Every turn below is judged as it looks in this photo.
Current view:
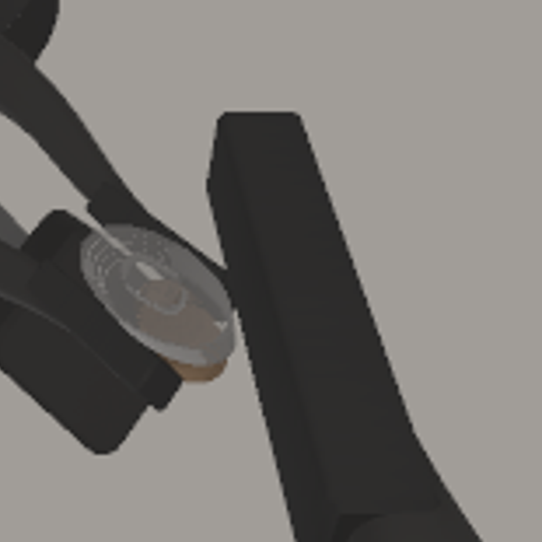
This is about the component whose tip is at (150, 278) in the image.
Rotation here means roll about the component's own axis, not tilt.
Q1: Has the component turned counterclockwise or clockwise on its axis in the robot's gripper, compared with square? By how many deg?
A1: counterclockwise, 11.0°
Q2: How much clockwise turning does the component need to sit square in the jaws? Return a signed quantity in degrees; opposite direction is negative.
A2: +11.0
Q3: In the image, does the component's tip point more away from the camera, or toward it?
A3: toward
